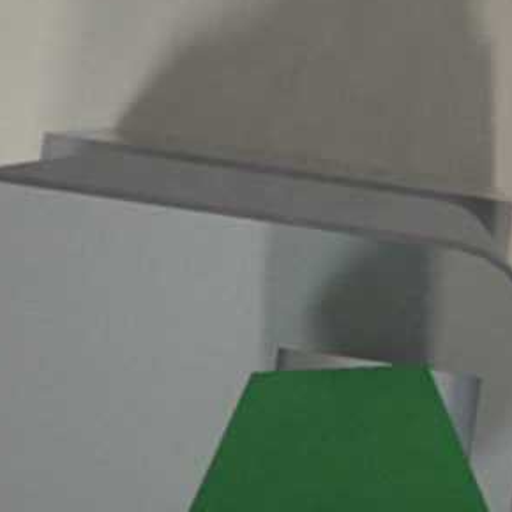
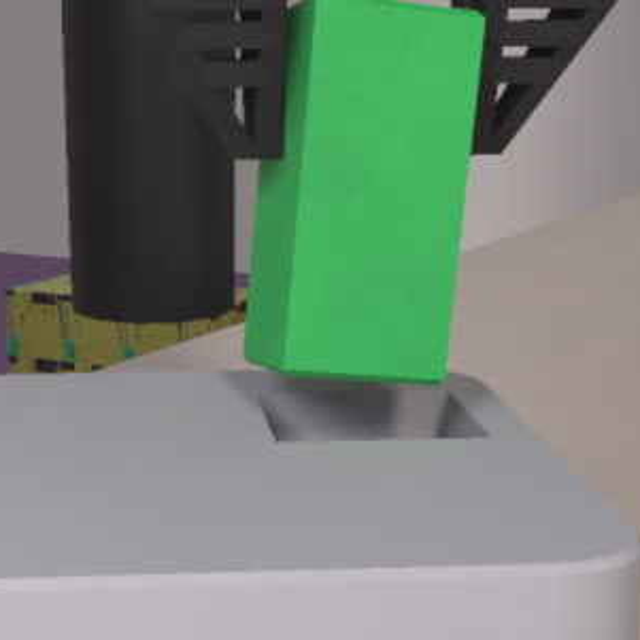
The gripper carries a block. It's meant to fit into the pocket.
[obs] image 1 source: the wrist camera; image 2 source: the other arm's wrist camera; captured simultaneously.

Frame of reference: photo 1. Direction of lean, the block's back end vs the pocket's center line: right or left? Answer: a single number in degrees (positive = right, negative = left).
5
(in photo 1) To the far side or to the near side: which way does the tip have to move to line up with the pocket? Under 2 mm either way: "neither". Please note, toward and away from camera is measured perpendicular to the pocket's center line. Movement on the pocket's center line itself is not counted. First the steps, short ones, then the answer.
Photo 1: tip at (339,459), pocket at (364,467)
Photo 2: tip at (339,374), pocket at (367,414)
Let g be the gap along the axis, d the offset away from photo 1's camera, and s the offset to the right in photo 1
s ≈ -3.2 mm
In photo 1 it looks -0.5 mm out along the axis: 0.57 g + 0.82 d + 0.03 s = -0.5
In photo 2 it looks 5.2 mm out along the axis: 0.97 g - 0.23 d + 0.04 s = 5.2
Solving: g = 4.6 mm, d = -3.7 mm
Answer: far side
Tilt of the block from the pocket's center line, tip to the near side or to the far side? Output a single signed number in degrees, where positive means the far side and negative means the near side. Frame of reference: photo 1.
8
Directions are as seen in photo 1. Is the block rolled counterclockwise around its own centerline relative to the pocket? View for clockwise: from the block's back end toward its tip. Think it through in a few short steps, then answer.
Across its tip, its midline runs from (256,465) to (420,453)
Matched to the pocket, that would run from (257,452) to (419,466)
So it's rolled about 8° counterclockwise
Answer: yes
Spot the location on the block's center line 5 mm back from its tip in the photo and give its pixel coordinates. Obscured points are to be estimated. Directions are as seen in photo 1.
(339,485)
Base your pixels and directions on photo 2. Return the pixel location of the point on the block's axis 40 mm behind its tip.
(370,55)
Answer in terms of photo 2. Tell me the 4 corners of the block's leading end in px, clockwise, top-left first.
(249,363), (386,372), (435,385), (287,375)
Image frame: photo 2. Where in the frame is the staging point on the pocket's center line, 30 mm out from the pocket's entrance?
(374,178)
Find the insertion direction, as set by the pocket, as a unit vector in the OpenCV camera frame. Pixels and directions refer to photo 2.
[0.00, 0.93, 0.36]
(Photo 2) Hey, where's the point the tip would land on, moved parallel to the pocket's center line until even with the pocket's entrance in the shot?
(338,408)
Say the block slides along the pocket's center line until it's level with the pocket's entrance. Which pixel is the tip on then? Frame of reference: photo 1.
(344,434)
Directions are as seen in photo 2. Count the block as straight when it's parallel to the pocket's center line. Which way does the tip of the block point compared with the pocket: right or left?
Left
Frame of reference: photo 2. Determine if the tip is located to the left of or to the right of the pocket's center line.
left
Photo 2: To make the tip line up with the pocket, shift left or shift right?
right
